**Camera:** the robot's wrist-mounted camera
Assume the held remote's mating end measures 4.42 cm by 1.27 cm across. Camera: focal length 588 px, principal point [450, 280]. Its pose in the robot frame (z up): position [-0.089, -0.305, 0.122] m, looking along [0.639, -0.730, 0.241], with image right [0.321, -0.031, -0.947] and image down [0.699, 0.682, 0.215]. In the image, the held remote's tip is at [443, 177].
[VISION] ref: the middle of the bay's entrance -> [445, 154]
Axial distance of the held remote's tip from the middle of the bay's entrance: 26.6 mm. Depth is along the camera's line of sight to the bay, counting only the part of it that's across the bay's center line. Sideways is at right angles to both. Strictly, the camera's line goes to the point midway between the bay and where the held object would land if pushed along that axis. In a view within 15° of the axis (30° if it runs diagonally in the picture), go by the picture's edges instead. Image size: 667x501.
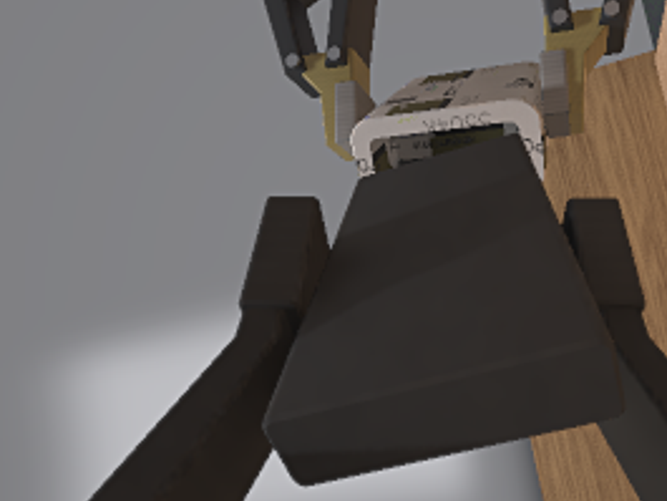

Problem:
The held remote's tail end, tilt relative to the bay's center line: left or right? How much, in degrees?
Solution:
Right, 9°

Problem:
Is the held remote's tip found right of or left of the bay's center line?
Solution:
Right

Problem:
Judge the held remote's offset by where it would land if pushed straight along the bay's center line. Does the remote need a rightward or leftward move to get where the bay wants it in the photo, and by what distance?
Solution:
Leftward, 2.8 mm
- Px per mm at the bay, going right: 3.3

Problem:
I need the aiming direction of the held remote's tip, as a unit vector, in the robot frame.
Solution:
[0.23, -0.97, 0.12]
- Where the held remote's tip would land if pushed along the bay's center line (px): [459, 148]

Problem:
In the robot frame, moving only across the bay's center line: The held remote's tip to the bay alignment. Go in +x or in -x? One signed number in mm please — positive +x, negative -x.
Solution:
0.7

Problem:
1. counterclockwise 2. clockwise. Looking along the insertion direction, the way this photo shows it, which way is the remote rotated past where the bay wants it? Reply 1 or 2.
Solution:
1

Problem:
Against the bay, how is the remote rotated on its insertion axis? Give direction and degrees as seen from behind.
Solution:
Anticlockwise 7°

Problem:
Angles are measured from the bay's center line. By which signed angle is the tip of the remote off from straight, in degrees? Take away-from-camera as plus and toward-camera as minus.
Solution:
+6°

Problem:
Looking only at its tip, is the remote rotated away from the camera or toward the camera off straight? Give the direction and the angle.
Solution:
Away from the camera, 6°
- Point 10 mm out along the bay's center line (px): [439, 164]
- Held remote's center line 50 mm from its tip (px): [443, 263]

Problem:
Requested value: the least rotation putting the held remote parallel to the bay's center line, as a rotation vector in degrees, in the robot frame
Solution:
[10, 3, 3]
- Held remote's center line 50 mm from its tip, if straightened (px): [395, 264]

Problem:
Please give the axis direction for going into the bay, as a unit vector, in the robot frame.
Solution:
[0.27, -0.96, -0.06]

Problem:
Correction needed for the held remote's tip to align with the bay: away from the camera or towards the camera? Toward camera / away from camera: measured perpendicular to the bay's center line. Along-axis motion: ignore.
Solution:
Away

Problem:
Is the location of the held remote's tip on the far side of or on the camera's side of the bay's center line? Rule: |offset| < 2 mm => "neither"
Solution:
Camera's side

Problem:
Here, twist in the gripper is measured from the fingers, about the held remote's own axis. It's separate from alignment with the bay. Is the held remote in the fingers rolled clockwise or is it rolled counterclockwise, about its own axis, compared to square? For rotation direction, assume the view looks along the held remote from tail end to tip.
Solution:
Counterclockwise
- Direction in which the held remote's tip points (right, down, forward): [-0.01, -0.48, 0.88]
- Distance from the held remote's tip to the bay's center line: 4.8 mm
